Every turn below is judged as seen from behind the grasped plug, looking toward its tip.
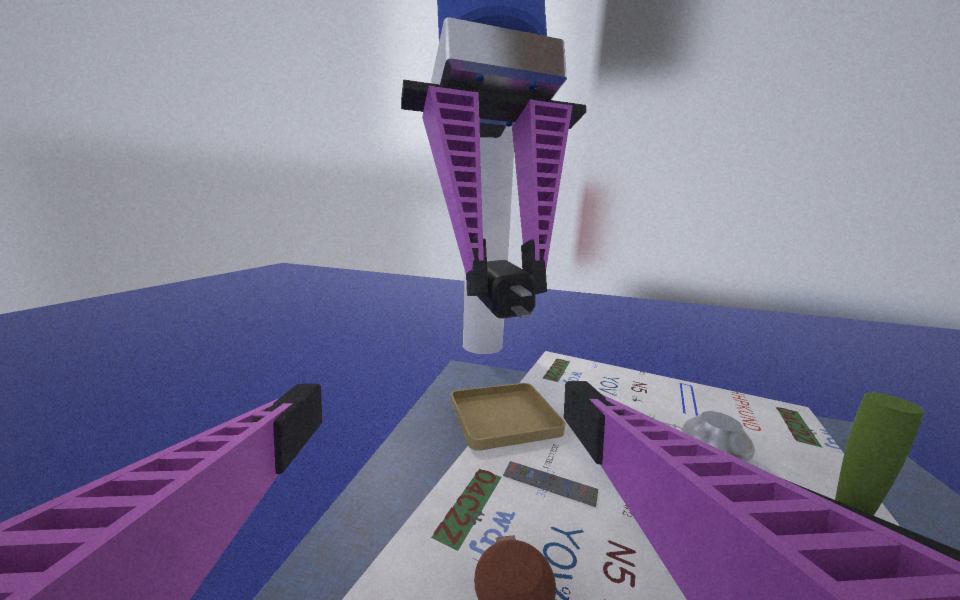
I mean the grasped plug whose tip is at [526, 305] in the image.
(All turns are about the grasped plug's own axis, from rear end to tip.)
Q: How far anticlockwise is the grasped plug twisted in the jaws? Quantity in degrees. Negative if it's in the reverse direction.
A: -6
